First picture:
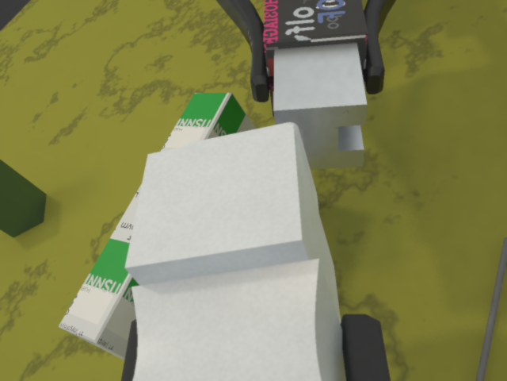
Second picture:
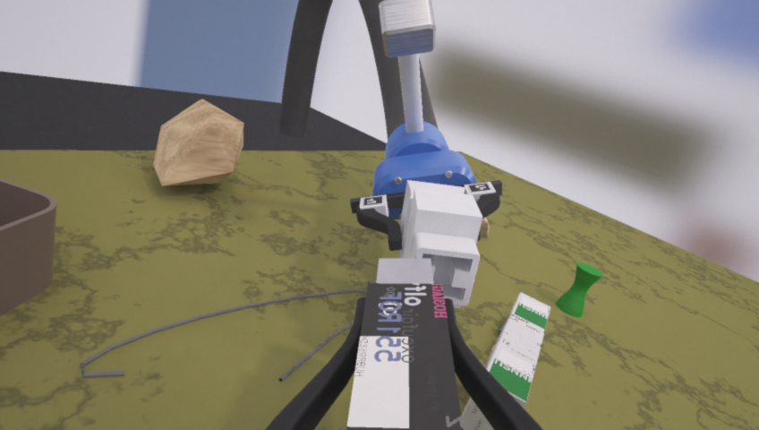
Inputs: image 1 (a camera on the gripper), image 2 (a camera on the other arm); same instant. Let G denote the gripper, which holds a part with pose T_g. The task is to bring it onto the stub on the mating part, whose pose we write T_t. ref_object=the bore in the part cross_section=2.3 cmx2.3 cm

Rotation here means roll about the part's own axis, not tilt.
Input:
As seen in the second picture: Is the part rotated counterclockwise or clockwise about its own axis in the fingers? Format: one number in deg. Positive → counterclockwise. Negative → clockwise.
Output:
-15

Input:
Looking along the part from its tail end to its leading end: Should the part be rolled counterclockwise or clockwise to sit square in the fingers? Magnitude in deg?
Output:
15° clockwise
